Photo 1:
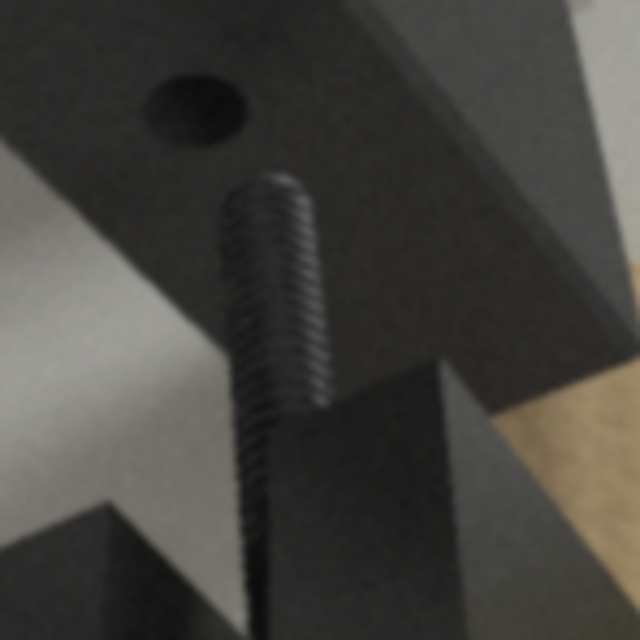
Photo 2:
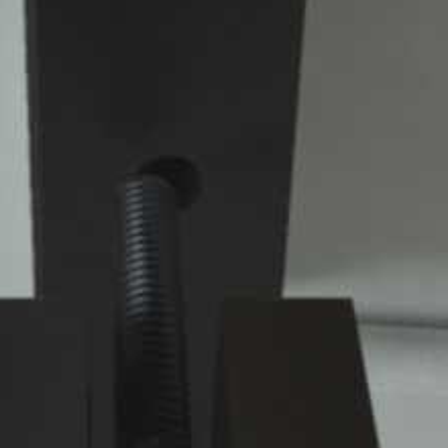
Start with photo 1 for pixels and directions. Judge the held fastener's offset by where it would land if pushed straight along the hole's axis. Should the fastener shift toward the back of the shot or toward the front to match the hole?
Toward the front
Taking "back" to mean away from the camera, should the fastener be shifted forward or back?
forward
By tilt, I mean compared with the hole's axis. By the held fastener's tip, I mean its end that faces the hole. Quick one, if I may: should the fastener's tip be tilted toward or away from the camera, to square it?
Toward
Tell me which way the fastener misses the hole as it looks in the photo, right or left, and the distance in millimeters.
Right, 3.9 millimeters
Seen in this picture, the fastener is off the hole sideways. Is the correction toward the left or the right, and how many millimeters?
Toward the left, 3.9 mm
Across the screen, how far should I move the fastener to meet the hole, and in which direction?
3.9 mm to the left
